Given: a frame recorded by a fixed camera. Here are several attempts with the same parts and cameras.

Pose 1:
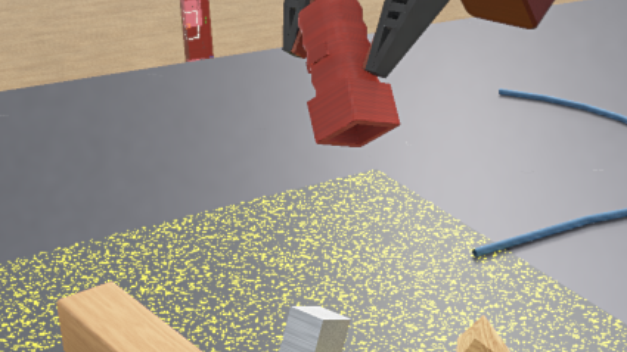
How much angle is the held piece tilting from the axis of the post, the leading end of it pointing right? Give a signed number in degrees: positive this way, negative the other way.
+26.3
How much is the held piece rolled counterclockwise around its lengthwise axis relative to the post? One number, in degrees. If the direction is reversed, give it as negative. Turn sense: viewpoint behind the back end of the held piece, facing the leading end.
-8.7
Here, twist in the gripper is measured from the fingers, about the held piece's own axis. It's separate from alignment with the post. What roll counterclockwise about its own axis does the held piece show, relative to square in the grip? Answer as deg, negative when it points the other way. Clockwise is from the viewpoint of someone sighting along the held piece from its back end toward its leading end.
-8.5
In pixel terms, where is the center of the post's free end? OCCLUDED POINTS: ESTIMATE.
[321, 312]
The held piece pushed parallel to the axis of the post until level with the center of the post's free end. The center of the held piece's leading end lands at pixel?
[312, 313]

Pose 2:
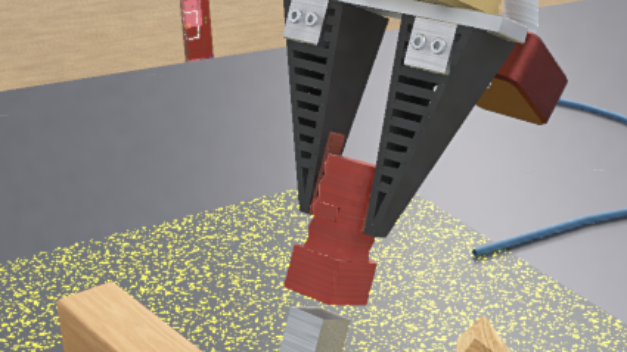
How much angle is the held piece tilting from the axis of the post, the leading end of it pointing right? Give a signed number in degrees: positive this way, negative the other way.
0.0
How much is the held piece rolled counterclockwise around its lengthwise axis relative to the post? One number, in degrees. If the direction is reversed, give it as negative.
0.0
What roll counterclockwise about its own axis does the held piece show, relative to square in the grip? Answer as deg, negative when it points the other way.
0.0
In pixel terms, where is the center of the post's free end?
[321, 312]
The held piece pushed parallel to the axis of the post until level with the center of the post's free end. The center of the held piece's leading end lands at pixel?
[321, 312]

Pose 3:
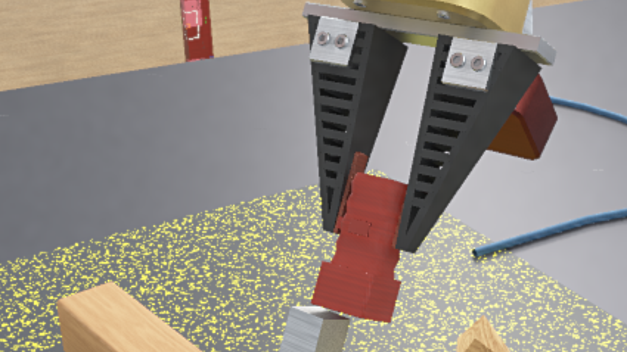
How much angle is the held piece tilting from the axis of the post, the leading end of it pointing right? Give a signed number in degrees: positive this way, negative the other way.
-0.7
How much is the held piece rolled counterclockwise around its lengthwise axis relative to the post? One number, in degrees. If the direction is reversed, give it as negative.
+6.8
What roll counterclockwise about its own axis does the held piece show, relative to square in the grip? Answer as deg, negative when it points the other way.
0.0
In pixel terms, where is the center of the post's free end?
[321, 312]
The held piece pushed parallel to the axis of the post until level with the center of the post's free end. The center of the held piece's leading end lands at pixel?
[349, 319]

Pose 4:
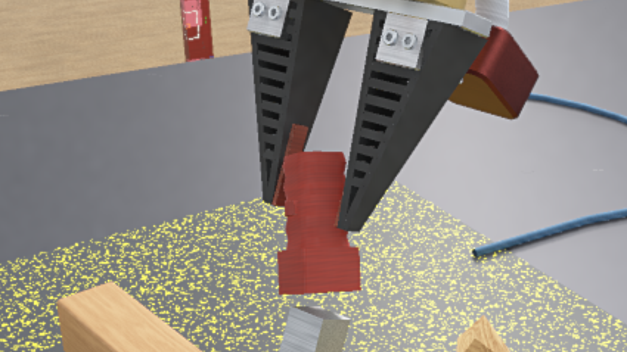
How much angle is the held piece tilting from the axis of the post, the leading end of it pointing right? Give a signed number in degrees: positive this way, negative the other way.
+16.9
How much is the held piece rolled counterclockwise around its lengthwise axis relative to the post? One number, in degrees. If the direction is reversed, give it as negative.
-23.0
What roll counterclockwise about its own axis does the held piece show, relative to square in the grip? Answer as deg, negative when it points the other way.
-22.4
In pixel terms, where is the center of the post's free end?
[321, 312]
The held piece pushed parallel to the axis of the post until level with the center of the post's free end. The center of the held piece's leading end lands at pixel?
[315, 311]

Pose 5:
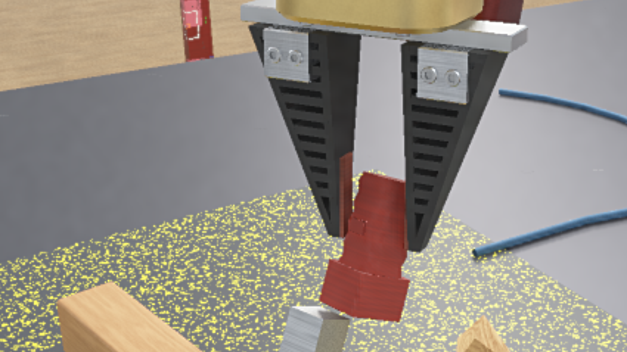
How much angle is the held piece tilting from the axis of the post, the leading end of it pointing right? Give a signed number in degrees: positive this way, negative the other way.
+0.3
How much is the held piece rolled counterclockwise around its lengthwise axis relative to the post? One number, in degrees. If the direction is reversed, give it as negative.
-15.8
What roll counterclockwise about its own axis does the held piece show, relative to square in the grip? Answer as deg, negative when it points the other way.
-30.0
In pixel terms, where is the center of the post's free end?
[321, 312]
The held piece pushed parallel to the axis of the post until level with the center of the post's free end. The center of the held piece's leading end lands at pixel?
[357, 319]

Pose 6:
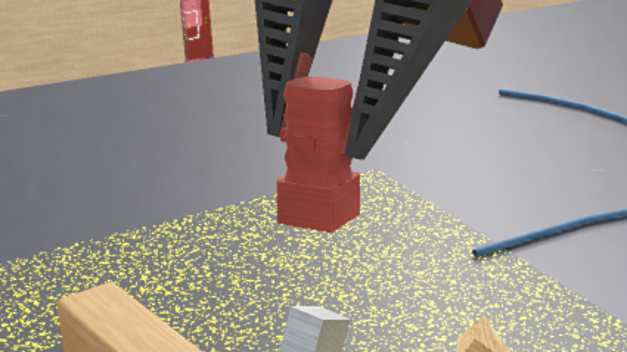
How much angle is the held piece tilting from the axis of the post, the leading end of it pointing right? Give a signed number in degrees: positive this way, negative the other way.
+13.5
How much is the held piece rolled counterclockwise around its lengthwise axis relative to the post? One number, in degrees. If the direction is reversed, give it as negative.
+13.9
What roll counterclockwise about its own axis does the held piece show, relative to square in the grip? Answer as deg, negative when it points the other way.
+1.0
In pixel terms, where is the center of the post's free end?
[321, 312]
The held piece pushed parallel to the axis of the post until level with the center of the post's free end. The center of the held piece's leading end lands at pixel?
[296, 305]

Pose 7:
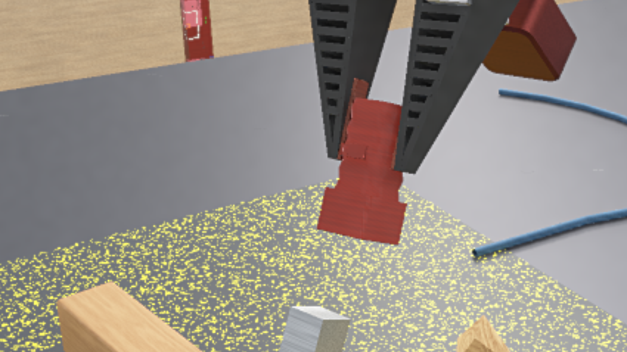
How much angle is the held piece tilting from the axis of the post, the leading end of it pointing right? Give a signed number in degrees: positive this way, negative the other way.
+2.6
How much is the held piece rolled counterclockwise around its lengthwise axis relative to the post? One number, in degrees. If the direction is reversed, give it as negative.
-2.6
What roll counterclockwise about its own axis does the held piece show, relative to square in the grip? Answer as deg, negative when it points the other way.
-2.6
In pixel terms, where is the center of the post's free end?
[321, 312]
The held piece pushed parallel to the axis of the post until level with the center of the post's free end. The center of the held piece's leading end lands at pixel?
[338, 312]

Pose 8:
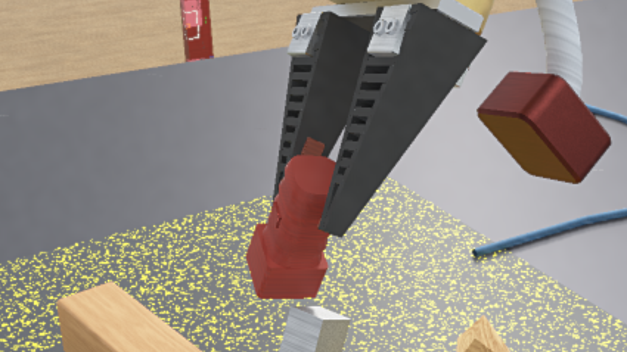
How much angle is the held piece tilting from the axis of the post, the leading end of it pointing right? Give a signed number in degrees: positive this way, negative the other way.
-5.2
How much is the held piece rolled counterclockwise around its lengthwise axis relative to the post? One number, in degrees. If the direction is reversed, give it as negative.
-25.0
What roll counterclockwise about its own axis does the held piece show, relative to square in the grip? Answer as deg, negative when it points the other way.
-4.6
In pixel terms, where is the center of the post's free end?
[321, 312]
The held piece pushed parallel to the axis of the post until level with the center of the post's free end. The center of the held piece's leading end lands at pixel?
[275, 296]
